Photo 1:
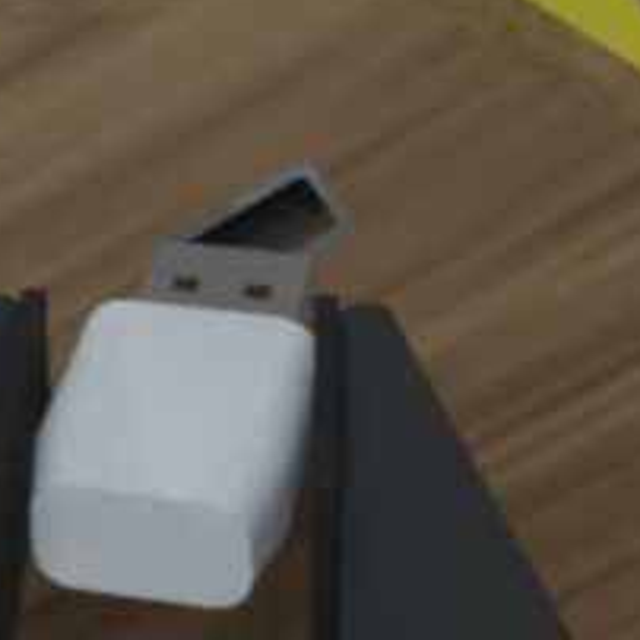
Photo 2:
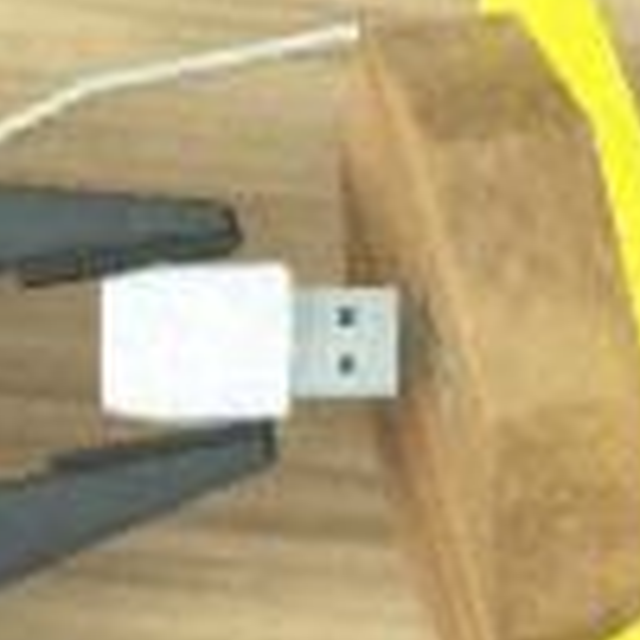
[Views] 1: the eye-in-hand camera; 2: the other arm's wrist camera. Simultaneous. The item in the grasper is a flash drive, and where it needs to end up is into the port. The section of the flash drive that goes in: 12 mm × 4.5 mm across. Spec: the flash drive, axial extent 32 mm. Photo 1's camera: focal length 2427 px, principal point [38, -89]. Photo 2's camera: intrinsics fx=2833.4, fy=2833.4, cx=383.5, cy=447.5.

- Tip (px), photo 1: [237, 271]
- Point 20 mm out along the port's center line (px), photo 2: [258, 375]
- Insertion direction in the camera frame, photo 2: [0.97, -0.17, 0.17]
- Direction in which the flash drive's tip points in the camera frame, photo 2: [1.00, -0.01, 0.07]
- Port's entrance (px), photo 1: [253, 239]
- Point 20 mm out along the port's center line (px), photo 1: [245, 368]

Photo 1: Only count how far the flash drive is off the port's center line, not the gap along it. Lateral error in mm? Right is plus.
-1.1 mm

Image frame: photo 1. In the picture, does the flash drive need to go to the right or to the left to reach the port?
It needs to go to the right.
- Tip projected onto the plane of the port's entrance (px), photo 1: [238, 247]

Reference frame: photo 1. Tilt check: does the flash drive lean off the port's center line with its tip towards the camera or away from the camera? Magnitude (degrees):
7° towards

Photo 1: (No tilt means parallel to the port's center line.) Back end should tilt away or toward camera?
toward
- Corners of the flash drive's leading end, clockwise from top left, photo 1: [159, 238], [315, 254], [315, 304], [161, 288]
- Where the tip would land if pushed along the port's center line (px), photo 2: [432, 335]
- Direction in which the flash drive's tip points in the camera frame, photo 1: [0.26, -0.42, 0.87]
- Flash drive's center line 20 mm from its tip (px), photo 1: [181, 429]
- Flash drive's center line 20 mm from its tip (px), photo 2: [217, 343]
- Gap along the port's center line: 4.0 mm

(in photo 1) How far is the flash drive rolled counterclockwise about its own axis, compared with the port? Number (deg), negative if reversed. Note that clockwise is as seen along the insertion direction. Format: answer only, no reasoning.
-34

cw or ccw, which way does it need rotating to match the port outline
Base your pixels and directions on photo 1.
ccw
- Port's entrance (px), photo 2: [435, 345]
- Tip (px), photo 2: [397, 341]

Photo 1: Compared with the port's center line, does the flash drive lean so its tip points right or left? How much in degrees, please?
9° right

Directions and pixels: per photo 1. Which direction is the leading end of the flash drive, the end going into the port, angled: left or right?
right

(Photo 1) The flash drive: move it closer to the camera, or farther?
Closer
